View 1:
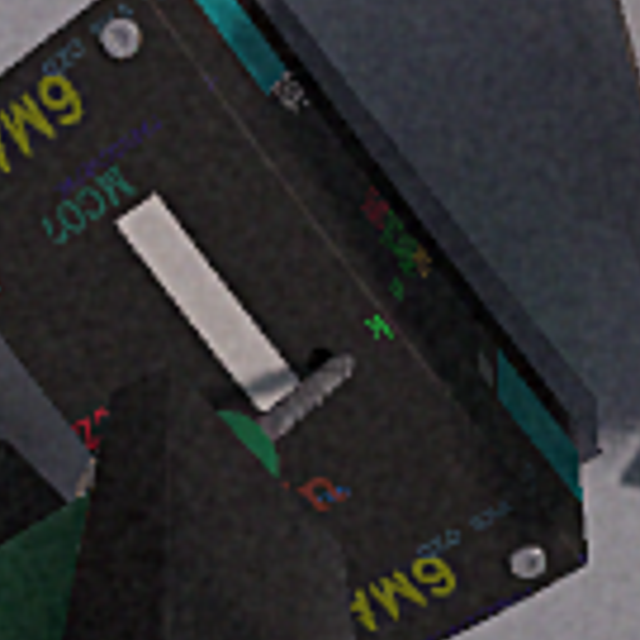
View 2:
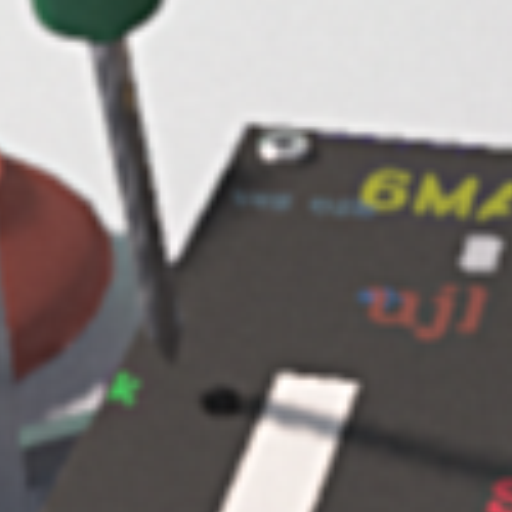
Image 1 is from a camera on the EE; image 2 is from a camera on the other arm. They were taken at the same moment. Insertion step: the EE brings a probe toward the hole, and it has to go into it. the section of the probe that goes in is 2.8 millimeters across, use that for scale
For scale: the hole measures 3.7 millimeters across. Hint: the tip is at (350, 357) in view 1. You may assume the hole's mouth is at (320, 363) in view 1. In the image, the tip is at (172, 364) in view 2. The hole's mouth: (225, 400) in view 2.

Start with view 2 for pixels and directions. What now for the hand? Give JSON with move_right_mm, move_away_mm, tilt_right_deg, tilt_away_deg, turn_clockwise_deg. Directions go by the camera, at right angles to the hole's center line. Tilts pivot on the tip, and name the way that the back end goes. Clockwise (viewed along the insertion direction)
{"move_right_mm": 3.9, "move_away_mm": -2.2, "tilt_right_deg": 3, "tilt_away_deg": 12, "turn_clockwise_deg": 0}
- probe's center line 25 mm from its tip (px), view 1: (279, 418)
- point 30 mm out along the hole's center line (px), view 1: (271, 484)
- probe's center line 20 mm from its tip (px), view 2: (137, 189)
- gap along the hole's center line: 2.6 mm
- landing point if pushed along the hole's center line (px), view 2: (175, 389)
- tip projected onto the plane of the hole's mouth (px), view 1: (353, 349)
